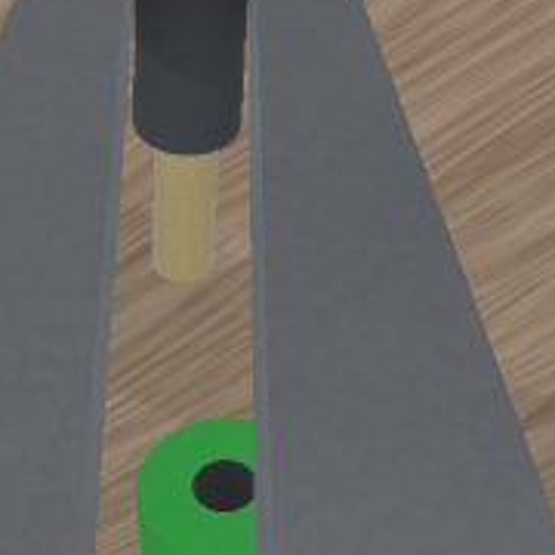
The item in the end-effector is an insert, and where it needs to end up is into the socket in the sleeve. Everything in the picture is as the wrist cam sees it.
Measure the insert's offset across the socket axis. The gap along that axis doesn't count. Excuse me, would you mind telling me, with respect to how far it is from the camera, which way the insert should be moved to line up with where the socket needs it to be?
Nearer the camera
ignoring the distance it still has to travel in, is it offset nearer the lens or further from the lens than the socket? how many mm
further from the lens, 1.8 mm
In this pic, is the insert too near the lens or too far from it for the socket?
Too far
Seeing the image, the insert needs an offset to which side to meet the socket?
The right
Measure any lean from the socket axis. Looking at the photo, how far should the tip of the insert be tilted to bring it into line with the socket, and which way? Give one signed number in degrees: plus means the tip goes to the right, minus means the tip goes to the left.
3.7°
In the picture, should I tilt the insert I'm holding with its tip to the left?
No
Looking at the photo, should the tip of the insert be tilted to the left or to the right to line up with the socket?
To the right.
